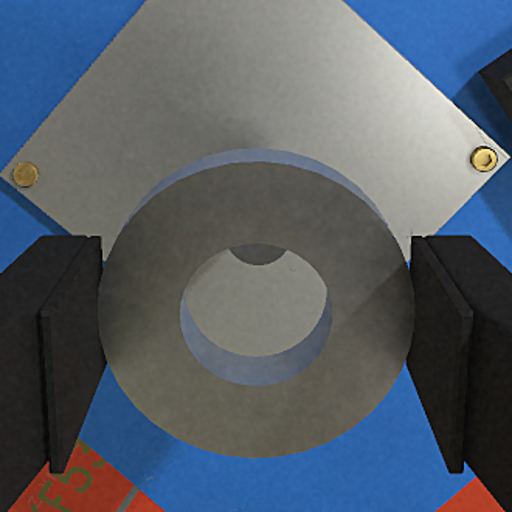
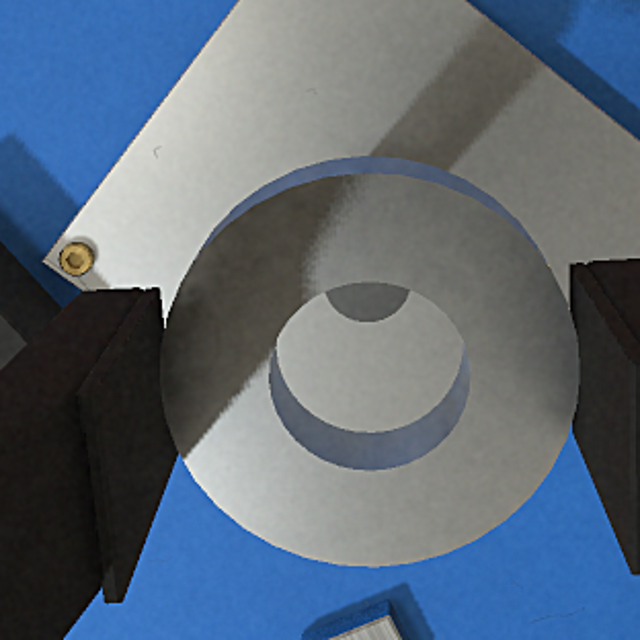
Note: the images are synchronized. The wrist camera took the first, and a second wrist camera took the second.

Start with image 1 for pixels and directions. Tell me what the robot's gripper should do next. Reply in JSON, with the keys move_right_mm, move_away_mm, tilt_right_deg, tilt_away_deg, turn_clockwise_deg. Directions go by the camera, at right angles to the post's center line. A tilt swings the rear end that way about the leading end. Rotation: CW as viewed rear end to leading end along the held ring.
{"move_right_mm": 0.4, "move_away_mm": -0.9, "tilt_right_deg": 0, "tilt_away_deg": 0, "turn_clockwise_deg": 0}

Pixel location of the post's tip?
(258, 233)

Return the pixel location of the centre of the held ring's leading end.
(256, 291)

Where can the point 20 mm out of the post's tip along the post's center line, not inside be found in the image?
(258, 267)

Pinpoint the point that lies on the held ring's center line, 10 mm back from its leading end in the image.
(256, 316)

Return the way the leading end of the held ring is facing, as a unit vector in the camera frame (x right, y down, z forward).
[0.00, -0.21, 0.98]

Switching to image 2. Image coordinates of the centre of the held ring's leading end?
(369, 346)

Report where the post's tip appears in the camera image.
(367, 280)

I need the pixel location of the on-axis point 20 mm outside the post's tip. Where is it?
(366, 327)

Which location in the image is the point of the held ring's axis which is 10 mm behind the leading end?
(369, 377)

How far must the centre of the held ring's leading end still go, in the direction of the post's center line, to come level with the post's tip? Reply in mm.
29.1 mm

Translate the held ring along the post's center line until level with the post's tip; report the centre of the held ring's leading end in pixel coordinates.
(369, 275)

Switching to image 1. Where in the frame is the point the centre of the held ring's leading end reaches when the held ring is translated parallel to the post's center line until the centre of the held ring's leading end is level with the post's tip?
(256, 237)
